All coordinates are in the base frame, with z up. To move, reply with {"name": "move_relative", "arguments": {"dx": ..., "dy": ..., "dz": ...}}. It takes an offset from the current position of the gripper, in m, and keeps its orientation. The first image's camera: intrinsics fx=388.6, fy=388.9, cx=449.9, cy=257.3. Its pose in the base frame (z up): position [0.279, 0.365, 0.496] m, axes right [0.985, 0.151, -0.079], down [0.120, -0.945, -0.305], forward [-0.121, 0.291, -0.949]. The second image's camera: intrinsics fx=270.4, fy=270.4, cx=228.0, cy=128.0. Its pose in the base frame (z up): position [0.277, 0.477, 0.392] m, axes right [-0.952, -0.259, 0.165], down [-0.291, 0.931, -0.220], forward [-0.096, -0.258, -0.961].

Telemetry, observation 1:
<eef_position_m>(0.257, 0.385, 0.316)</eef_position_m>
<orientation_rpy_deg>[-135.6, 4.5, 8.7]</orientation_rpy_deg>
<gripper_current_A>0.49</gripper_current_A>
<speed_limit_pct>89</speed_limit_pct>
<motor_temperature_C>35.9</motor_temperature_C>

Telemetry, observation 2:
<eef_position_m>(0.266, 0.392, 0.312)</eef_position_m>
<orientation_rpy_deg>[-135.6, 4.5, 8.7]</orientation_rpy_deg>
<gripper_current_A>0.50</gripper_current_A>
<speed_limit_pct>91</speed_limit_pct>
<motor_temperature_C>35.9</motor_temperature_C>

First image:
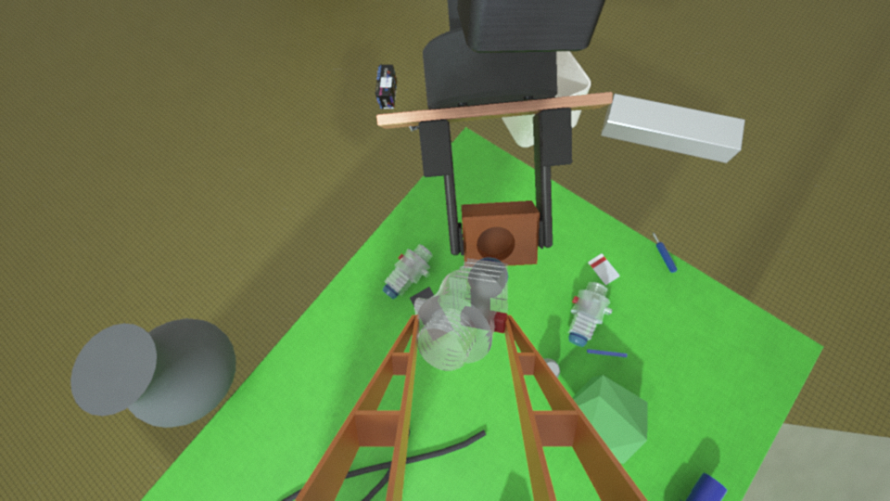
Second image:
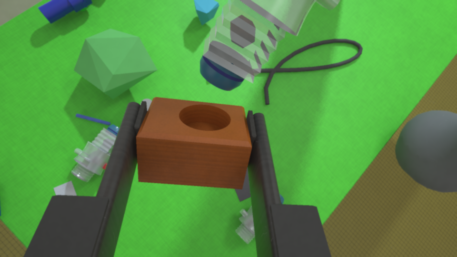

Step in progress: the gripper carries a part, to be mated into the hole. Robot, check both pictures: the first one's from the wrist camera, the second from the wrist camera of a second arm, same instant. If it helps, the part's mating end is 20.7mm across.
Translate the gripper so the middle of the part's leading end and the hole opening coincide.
{"name": "move_relative", "arguments": {"dx": 0.000, "dy": 0.017, "dz": -0.003}}
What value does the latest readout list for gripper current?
0.50 A
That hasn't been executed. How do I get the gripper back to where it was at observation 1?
{"name": "move_relative", "arguments": {"dx": -0.009, "dy": -0.007, "dz": 0.004}}
